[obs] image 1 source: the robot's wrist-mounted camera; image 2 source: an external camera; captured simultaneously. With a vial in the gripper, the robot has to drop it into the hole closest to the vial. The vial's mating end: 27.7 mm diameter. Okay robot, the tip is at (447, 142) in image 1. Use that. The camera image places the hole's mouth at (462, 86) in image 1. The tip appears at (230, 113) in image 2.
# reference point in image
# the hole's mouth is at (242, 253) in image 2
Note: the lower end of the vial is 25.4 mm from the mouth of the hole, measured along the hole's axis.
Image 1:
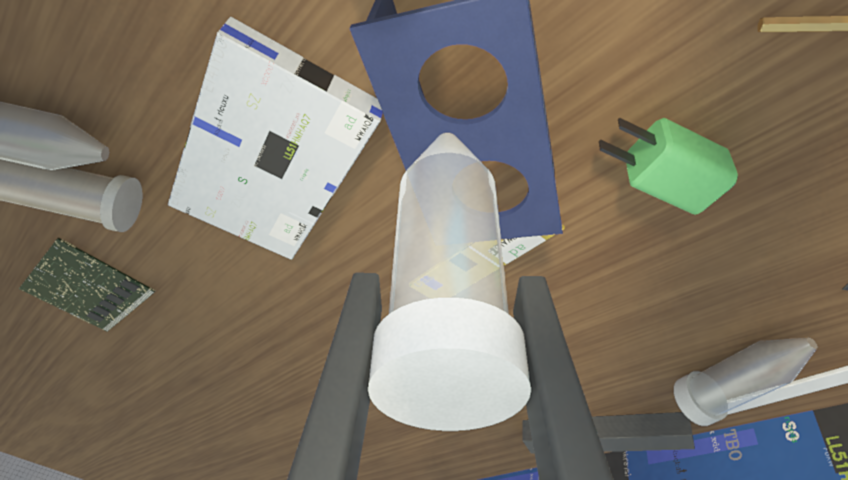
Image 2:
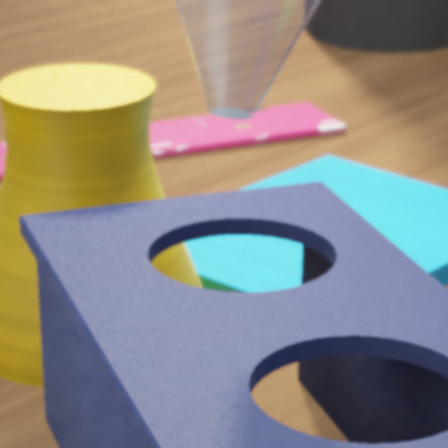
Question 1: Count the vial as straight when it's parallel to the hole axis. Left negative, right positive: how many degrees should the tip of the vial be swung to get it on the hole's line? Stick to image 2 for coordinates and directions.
6°
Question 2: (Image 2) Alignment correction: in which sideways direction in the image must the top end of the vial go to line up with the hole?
Left
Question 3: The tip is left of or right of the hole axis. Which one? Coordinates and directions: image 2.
left
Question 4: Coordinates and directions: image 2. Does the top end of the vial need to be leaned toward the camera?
Yes
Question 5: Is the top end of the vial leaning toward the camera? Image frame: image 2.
No
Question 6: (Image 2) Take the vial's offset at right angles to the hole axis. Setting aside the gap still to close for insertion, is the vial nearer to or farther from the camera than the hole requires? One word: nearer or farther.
nearer
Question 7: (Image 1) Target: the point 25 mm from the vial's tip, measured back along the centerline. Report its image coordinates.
(447, 191)
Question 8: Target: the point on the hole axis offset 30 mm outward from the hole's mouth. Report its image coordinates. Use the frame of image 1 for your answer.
(453, 139)
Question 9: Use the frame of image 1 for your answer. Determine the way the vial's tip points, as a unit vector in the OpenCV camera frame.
[0.03, -0.71, 0.71]
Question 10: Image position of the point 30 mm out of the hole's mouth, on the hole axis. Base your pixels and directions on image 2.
(244, 76)
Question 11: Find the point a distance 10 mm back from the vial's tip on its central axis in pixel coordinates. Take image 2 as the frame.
(238, 49)
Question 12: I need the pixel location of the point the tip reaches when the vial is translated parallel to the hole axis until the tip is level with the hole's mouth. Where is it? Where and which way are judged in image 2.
(229, 264)
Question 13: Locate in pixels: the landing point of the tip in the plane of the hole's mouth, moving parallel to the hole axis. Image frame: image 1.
(454, 98)
